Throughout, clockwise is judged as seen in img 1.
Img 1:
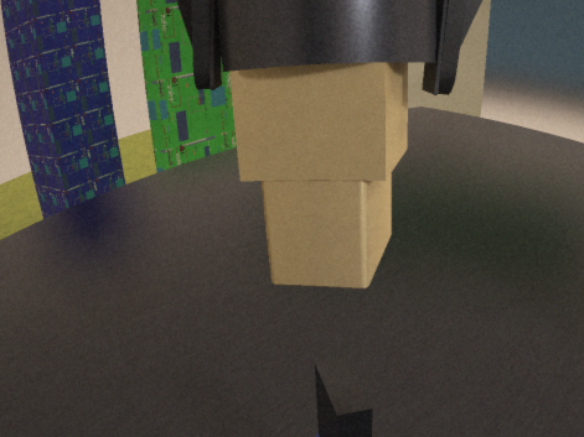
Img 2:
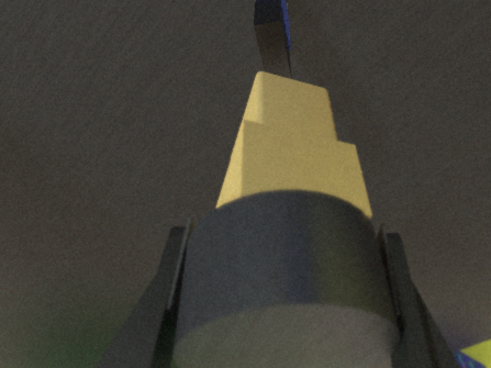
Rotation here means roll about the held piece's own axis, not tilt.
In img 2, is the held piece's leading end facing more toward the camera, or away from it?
away
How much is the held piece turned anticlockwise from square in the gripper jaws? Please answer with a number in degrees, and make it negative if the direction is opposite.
-17
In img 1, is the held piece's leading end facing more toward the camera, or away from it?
away
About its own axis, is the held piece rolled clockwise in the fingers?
yes
